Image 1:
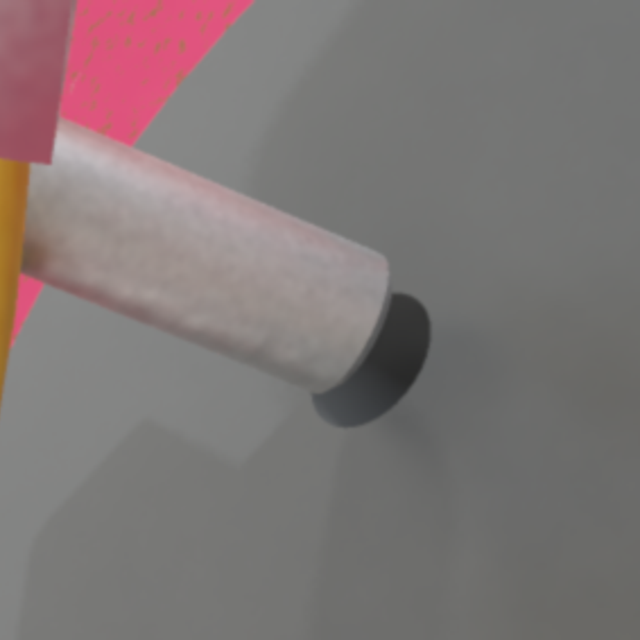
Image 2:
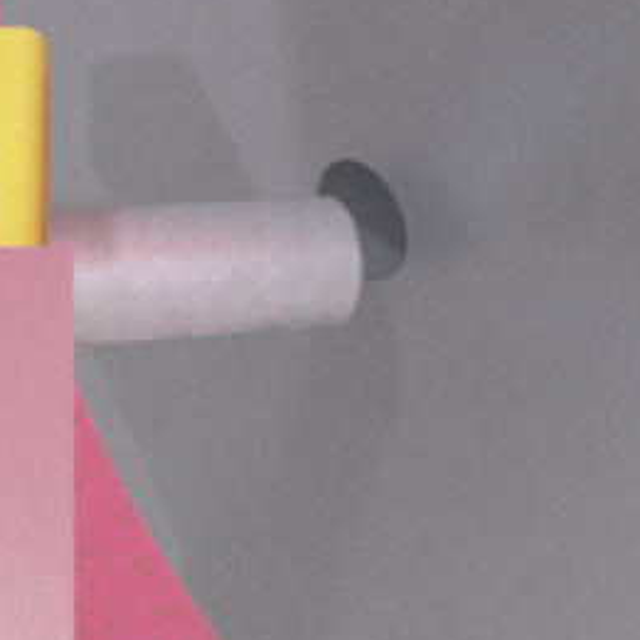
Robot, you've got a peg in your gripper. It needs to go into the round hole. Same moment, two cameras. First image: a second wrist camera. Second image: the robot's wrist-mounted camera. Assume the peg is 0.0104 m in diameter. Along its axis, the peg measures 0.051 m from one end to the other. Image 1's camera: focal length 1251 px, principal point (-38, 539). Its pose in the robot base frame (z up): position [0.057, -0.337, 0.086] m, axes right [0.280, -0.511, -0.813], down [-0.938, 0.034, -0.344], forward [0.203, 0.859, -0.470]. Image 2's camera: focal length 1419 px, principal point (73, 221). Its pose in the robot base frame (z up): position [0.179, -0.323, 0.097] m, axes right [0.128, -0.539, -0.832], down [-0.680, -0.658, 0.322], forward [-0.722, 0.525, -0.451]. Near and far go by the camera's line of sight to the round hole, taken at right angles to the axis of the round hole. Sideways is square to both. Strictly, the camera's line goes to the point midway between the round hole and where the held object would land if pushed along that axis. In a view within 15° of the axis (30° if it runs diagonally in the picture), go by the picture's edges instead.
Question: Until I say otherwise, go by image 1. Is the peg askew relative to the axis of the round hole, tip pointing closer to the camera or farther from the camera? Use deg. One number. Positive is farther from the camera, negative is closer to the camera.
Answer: -18
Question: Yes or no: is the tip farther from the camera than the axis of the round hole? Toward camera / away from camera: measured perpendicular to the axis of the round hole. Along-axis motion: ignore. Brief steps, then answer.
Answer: Image 1: tip at (355, 328), round hole at (368, 360)
Image 2: tip at (340, 260), round hole at (360, 220)
Let g be the gap along the axis, d the offset away from image 1's camera, and s the offset downward in image 1
s ≈ -1.4 mm
In image 1 it looks 2.0 mm out along the axis: 0.76 g + 0.64 d + 0.01 s = 2.0
In image 2 it looks 2.3 mm across the axis (down is positive): -1.0 d - 0.03 s = 2.3
Solving: g = 4.6 mm, d = -2.3 mm
Answer: no
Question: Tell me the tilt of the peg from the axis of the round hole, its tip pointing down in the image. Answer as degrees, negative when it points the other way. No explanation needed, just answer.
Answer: -9
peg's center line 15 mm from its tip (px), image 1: (160, 246)
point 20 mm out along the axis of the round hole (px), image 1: (167, 235)
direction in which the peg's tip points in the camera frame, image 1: [0.93, 0.35, 0.14]
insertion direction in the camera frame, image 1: [0.81, 0.34, 0.47]
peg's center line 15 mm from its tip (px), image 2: (165, 271)
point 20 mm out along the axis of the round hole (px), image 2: (168, 303)
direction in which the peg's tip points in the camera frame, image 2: [0.96, -0.05, 0.27]
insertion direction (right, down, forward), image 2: [0.83, -0.32, 0.45]
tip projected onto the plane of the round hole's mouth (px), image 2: (381, 241)
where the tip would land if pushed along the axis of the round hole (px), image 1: (397, 354)
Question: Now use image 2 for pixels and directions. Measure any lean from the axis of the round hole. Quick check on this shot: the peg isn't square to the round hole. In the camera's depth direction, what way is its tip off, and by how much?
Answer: Toward the camera, 9°
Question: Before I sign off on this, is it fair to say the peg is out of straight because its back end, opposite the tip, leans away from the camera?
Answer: Yes
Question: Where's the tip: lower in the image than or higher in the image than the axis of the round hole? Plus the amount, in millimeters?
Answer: 2.3 mm lower
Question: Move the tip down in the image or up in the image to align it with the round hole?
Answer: up
